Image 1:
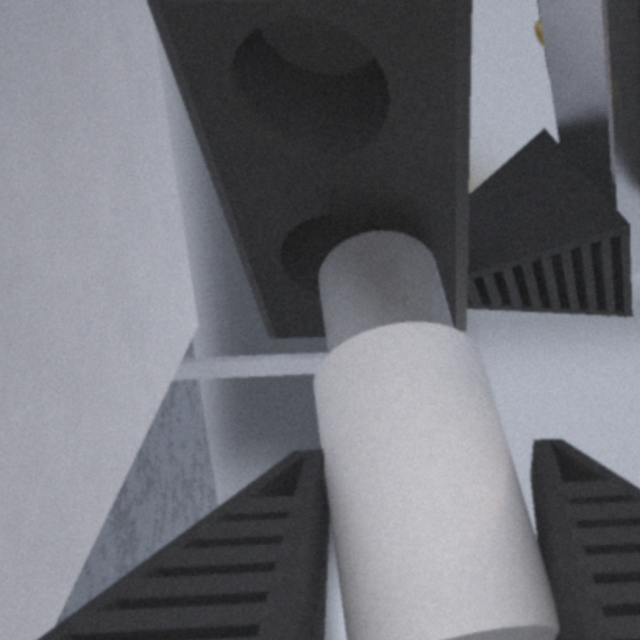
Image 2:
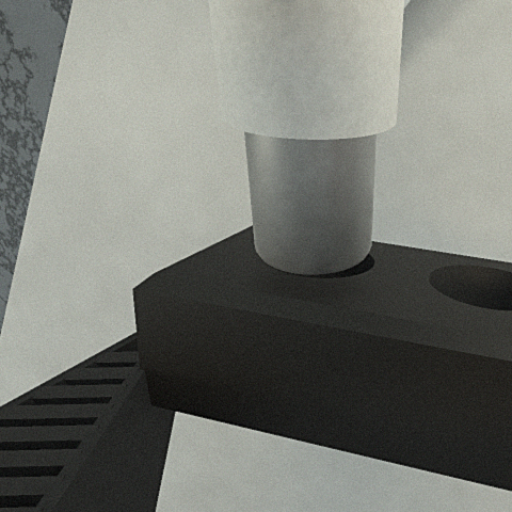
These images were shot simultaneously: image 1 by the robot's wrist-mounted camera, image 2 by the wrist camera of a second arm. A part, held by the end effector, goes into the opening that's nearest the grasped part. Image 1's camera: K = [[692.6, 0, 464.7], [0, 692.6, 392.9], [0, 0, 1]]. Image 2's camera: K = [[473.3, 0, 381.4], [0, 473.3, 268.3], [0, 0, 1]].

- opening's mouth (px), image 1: (342, 261)
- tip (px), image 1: (377, 273)
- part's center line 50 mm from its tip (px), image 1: (447, 602)
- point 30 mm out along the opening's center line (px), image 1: (331, 431)
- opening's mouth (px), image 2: (319, 257)
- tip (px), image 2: (314, 247)
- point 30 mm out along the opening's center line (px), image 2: (329, 62)
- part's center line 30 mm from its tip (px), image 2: (309, 27)
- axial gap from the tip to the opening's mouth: 4 mm
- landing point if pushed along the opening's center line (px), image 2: (313, 268)
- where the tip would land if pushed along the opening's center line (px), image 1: (378, 256)

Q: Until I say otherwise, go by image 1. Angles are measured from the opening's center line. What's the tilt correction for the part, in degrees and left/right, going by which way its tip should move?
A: 10° right

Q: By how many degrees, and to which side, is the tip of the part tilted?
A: 10° to the left

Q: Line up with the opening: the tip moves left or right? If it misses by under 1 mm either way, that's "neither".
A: left

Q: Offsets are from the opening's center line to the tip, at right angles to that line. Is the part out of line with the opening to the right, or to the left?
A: right

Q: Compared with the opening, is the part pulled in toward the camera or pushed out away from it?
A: Pulled in

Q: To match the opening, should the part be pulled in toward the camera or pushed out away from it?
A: Pushed out

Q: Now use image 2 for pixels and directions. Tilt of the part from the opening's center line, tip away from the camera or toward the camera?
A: away

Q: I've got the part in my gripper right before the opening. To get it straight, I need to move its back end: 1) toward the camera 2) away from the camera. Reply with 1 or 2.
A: 2
